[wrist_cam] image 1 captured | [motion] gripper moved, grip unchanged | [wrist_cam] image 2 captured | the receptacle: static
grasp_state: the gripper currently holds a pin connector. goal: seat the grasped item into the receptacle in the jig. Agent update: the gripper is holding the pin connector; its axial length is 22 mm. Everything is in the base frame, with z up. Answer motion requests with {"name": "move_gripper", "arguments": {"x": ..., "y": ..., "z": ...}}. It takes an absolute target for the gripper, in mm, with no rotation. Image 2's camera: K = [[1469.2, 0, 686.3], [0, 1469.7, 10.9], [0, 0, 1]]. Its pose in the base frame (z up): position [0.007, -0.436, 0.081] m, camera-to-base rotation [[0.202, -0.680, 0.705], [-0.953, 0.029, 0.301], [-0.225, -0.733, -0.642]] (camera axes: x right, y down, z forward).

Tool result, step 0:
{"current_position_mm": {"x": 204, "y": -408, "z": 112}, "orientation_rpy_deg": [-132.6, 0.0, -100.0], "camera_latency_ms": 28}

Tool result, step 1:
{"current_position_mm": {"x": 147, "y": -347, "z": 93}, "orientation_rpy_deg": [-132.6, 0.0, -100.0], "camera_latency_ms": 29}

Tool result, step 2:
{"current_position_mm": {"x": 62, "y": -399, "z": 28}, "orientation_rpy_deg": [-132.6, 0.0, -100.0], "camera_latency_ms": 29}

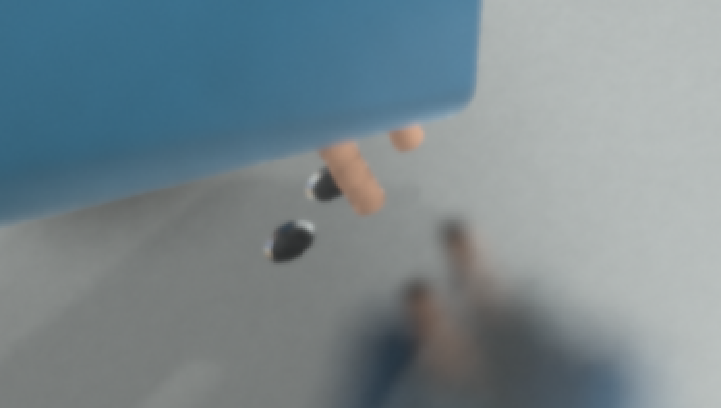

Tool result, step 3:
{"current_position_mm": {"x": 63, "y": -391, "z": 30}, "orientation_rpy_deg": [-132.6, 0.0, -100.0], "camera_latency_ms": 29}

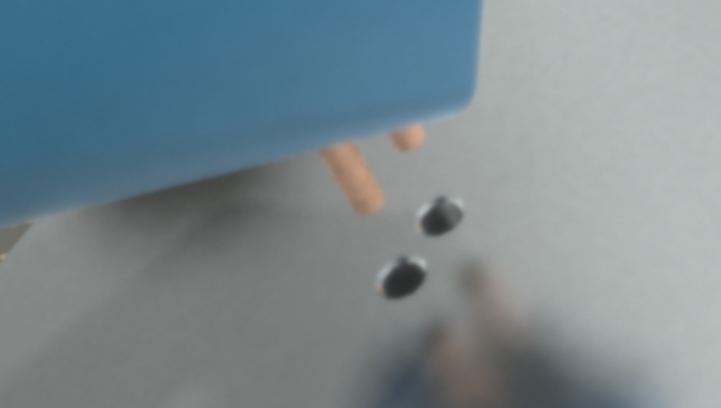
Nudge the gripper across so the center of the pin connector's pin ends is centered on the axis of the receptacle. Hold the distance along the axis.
{"name": "move_gripper", "arguments": {"x": 62, "y": -391, "z": 30}}
